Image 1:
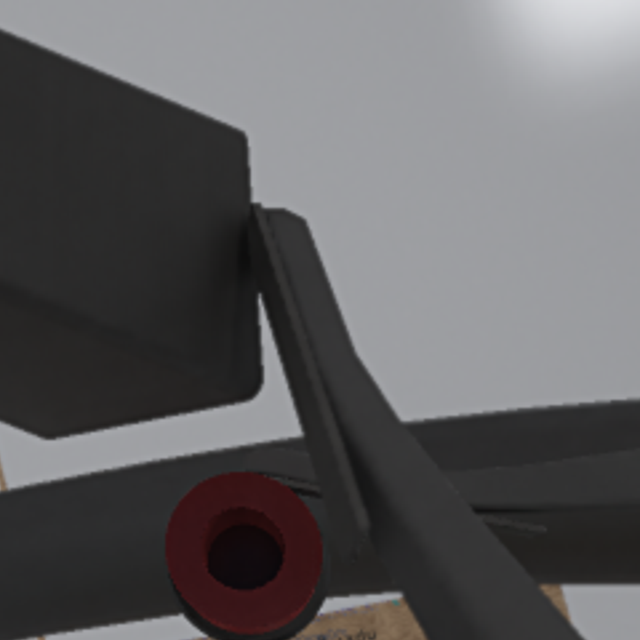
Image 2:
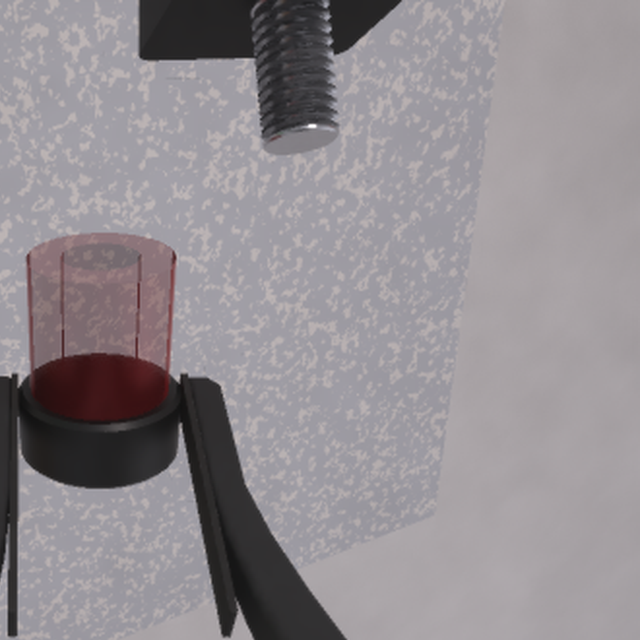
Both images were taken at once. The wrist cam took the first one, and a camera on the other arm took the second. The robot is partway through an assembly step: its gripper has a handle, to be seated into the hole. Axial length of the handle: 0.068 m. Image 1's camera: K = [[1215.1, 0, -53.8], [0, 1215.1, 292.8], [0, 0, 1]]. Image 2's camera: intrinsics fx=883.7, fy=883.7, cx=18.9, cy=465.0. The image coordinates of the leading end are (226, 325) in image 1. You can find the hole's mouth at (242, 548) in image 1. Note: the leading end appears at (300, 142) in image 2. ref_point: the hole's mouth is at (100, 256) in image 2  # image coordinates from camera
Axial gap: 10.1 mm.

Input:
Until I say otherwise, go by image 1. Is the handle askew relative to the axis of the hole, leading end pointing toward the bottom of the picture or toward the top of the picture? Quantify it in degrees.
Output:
down, 2 degrees
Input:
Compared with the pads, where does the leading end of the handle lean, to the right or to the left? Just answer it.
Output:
right
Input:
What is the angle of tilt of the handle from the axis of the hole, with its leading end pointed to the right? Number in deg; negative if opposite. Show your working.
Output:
Leading end at (226, 325)
30 mm back along its center line: (26, 243)
If it were straight, that would be at (212, 221)
The difference has a component of 192.6 px to the left
At about 12.2 px/mm, that's 192.6 / 12.2 = 15.8 mm
Its back end leans asin(15.8 / 30) = 32° that way, so its leading end points to the right
So: 32
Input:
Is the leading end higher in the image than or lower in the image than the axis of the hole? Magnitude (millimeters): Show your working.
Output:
Leading end at (226, 325), hole at (242, 548)
Gap along the axis ≈ 10.1 mm
Pushed straight in, it lands at (229, 350)
Its miss has a component of 198.1 px toward the top of the picture
Scale that way ≈ 9.31 px/mm
Offset = 198.1 / 9.31 = 21.3 mm
So: higher, 21.3 mm
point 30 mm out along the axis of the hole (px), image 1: (233, 510)
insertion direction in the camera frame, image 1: [0.25, 0.30, 0.92]
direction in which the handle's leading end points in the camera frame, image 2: [0.09, 1.00, 0.01]
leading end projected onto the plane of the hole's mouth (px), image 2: (288, 237)
